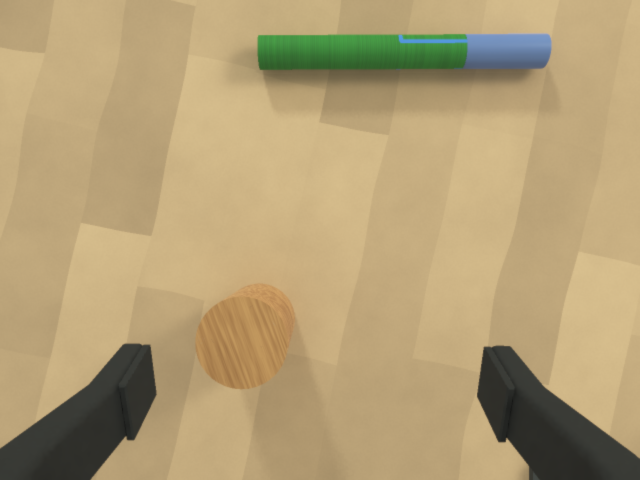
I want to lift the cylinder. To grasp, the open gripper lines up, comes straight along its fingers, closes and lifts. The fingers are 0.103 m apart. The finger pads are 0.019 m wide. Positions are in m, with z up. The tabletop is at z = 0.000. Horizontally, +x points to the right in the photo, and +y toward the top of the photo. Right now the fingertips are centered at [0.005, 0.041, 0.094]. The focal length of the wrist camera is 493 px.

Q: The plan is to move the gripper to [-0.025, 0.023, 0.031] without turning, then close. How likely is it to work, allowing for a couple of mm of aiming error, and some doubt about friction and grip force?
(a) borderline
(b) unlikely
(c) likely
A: a
